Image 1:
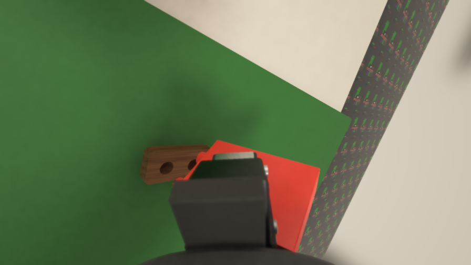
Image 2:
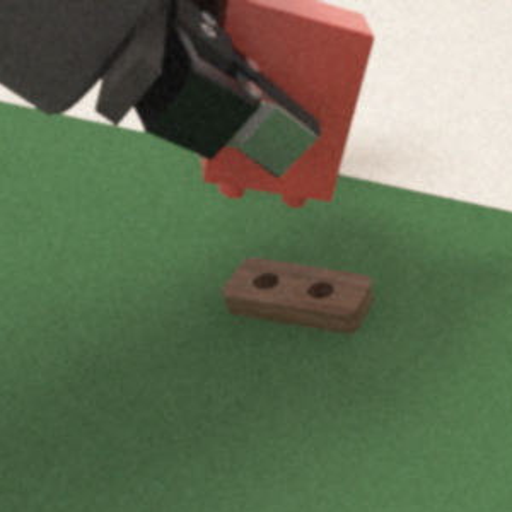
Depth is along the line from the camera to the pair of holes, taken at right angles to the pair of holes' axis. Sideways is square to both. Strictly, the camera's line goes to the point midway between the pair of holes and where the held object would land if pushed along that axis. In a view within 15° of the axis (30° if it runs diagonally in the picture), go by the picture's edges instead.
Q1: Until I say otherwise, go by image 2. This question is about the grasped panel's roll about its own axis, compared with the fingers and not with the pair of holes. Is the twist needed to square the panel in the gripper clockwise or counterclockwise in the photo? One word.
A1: clockwise
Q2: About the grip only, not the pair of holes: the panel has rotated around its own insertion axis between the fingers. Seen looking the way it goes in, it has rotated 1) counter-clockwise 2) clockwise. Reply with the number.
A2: 1
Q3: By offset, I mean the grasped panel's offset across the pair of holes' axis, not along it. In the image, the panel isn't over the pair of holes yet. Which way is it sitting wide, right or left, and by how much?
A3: Left, 3 mm
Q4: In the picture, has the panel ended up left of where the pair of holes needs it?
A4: Yes
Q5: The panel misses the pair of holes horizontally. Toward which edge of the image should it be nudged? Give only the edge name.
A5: right
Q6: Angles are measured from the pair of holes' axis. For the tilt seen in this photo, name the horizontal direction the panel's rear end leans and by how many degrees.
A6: Right, 21°
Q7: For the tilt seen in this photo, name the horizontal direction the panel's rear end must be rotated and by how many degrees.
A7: Left, 21°
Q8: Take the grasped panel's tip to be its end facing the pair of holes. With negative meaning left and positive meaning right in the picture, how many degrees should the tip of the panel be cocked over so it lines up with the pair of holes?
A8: 21°
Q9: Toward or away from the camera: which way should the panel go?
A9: Toward the camera
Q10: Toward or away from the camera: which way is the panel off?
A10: Away from the camera
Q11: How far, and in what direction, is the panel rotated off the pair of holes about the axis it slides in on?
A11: 31 degrees counterclockwise
